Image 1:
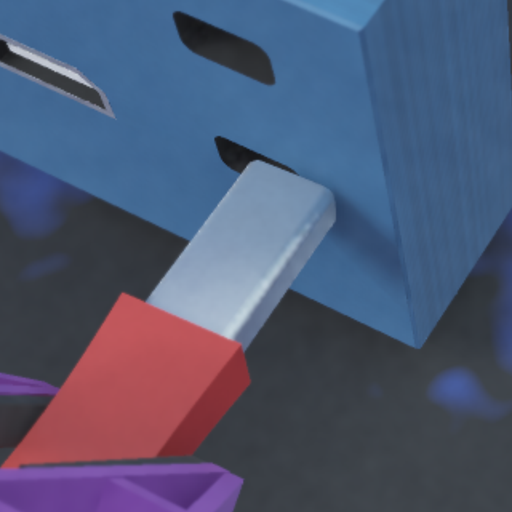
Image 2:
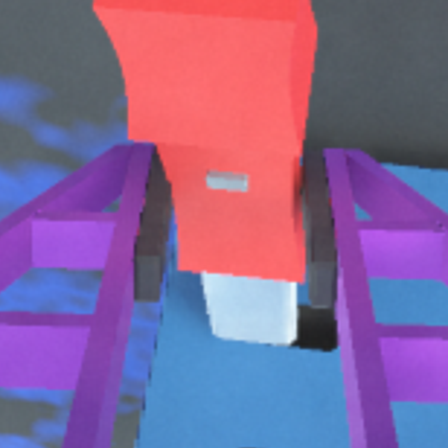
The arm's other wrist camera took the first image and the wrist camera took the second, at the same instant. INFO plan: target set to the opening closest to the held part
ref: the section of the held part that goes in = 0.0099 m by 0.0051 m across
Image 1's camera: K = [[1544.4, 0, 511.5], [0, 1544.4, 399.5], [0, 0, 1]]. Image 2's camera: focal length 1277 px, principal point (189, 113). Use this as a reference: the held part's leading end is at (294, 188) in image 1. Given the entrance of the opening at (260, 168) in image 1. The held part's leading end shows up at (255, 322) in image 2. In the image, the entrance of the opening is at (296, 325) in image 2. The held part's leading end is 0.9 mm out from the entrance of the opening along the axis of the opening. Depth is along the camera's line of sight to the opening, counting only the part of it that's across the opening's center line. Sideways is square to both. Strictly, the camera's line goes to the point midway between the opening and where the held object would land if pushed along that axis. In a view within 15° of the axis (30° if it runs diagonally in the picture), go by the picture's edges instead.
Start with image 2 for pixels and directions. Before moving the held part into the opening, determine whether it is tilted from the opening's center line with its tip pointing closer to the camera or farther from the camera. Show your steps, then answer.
Tip at (255, 322)
50 mm back along its center line: (225, 94)
If it were straight, that would be at (262, 53)
The difference has a component of 40.9 px closer to the camera
At about 9.05 px/mm, that's 40.9 / 9.05 = 4.5 mm
Its rear end leans asin(4.5 / 50) = 5° that way, so its tip points farther from the camera
=> Farther

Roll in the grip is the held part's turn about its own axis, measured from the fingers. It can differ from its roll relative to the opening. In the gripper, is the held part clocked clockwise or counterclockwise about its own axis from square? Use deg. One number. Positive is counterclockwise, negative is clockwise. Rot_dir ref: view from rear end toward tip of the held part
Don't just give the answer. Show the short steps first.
Across its tip, its midline runs from (215, 318) to (294, 327)
Square in the fingers, that would run from (215, 322) to (294, 322)
So it's rolled about 7° clockwise
=> -7

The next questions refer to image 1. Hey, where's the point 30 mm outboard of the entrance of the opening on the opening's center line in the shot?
(89, 399)

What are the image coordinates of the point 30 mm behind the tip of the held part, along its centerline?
(130, 416)

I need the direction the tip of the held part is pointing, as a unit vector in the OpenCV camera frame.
[0.44, -0.76, 0.48]

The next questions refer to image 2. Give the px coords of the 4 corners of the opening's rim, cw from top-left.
(255, 297), (343, 309), (339, 353), (248, 341)

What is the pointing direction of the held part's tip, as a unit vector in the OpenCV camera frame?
[0.09, 0.53, 0.84]

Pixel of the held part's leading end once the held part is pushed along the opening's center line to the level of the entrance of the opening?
(254, 326)

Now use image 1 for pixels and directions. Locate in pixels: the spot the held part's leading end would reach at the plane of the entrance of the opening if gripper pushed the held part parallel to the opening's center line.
(299, 182)

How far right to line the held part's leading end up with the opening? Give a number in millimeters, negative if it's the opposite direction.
-4.0

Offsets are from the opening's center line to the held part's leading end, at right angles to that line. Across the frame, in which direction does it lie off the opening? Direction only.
right
